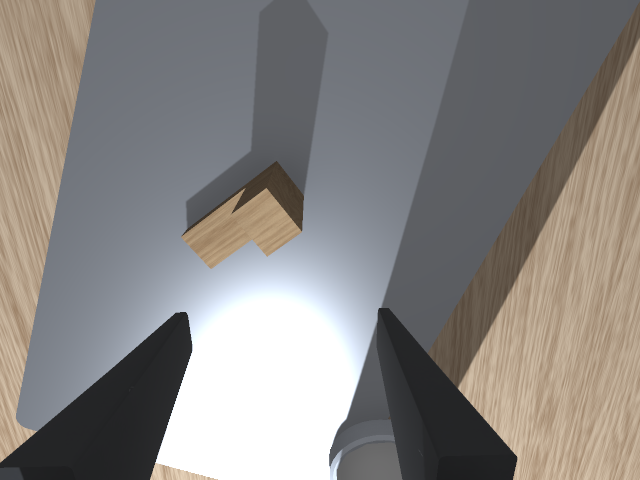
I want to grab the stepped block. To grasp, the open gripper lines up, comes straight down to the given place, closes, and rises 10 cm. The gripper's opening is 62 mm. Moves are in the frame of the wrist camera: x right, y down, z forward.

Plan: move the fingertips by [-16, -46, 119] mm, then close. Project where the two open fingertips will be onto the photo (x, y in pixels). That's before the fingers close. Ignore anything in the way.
[224, 213] and [325, 212]

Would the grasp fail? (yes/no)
no

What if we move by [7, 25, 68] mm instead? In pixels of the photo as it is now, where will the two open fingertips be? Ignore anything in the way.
[247, 351] and [373, 348]

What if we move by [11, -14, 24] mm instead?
[238, 281] and [398, 278]

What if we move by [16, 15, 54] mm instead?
[261, 337] and [395, 334]

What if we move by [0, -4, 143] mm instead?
[255, 278] and [348, 276]

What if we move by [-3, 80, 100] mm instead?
[238, 433] and [347, 430]

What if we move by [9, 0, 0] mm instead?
[217, 330] and [404, 326]

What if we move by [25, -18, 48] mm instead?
[280, 268] and [418, 265]
